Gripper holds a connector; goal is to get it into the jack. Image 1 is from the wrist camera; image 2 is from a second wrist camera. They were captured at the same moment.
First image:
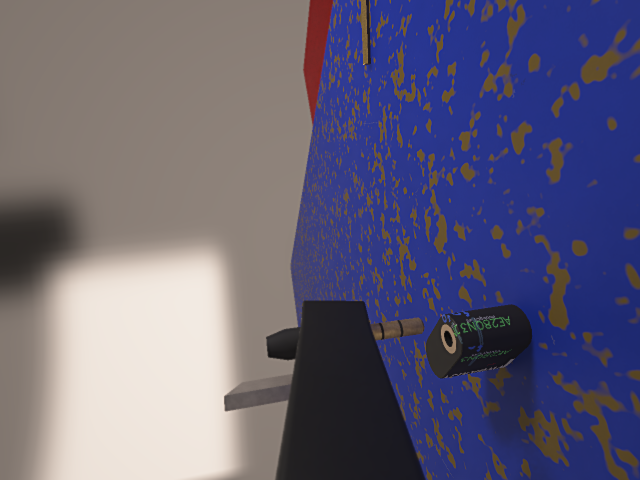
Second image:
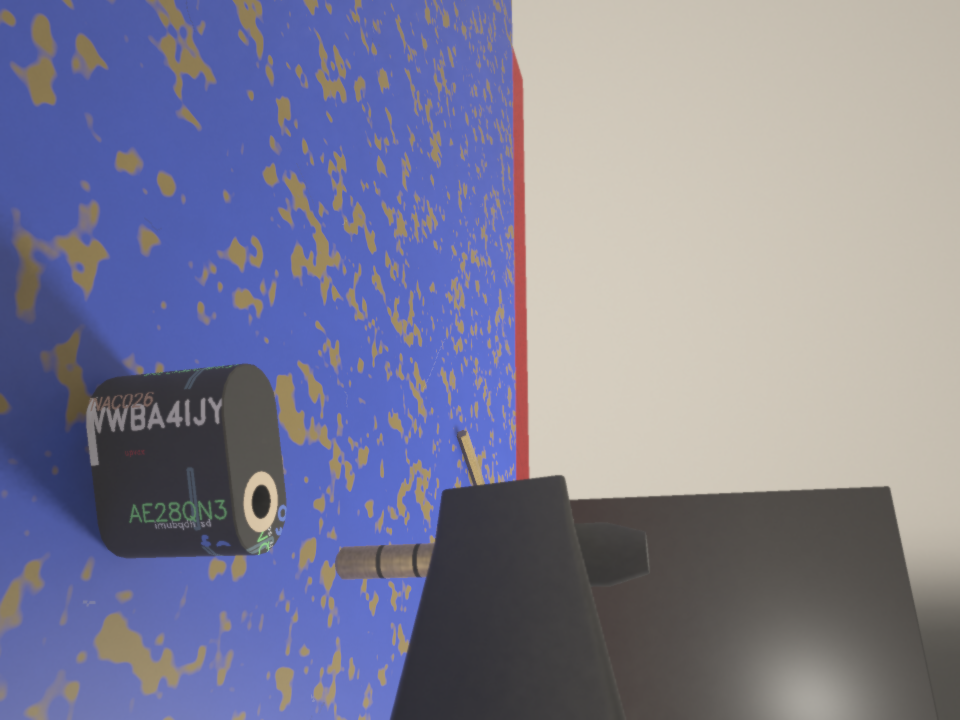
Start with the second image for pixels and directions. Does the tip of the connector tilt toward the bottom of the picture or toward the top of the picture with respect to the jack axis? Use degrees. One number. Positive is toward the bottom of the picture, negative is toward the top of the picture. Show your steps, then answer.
Tip at [340, 563]
50 mm back along its center line: [589, 554]
If it were straight, that would be at [589, 557]
The difference has a component of 3.1 px toward the top of the picture
At about 5.67 px/mm, that's 3.1 / 5.67 = 0.5 mm
Its rear end leans asin(0.5 / 50) = 1° that way, so its tip points toward the bottom of the picture
Answer: 1

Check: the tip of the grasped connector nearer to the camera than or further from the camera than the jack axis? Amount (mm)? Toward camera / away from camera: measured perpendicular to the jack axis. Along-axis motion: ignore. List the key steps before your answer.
The second image: tip at [340, 563], jack at [261, 501]
The first image: tip at [421, 325], jack at [448, 338]
Let g be the gap along the axis, d the offset away from the second image's camera, and s the offset downward in the second image
s ≈ 12.6 mm
In the second image it looks 15.2 mm out along the axis: 0.84 g + 0.54 d - 0.03 s = 15.2
In the first image it looks -6.5 mm across the axis (down is positive): -0.99 d - 0.13 s = -6.5
Solving: g = 15.4 mm, d = 4.9 mm
Answer: 4.9 mm further

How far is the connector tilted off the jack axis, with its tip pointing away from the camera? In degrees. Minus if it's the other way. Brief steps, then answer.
If it were straight, the connector would be seen about 63° from end-on
It's seen about 64° from end-on
Its rear end leans 64 - 63 = 1° further from the camera, so its tip points nearer to the camera
Answer: -1

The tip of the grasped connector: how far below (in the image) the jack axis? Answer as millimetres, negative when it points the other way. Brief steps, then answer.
Tip at [340, 563], jack at [261, 501]
Gap along the axis ≈ 15.4 mm
Pushed straight in, it lands at [272, 564]
Its miss has a component of 63.5 px toward the bottom of the picture
Scale that way ≈ 5.02 px/mm
Offset = 63.5 / 5.02 = 12.6 mm
Answer: 12.6
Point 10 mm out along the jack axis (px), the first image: [426, 342]
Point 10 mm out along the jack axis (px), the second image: [305, 499]
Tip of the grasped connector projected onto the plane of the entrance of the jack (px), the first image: [457, 319]

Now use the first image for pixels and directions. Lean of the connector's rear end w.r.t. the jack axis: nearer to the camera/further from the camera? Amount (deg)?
1° further
